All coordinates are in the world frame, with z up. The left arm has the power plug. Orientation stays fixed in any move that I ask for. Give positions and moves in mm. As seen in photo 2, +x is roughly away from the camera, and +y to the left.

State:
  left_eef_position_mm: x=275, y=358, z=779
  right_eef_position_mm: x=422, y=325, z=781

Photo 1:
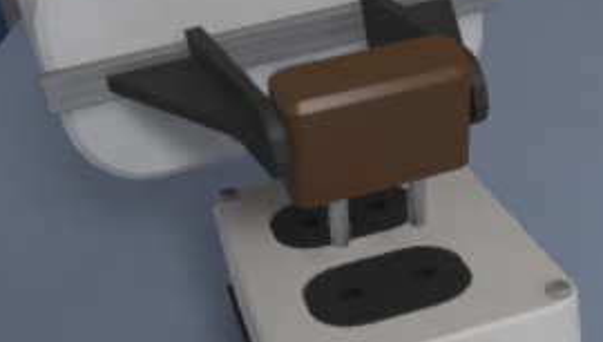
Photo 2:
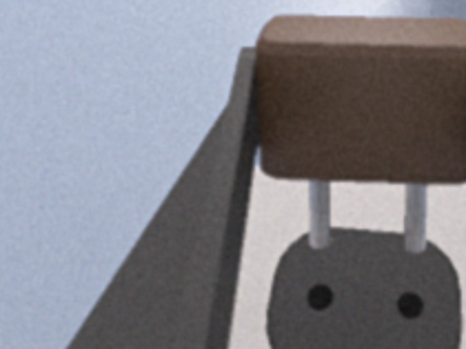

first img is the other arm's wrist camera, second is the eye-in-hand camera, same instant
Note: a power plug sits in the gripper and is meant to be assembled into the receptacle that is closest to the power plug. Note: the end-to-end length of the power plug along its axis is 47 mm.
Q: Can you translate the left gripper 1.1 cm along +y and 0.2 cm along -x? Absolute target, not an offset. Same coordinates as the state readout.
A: x=273, y=369, z=779
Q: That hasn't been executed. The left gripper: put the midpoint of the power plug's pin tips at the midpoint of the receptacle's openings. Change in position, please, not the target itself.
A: x=-3, y=0, z=-16
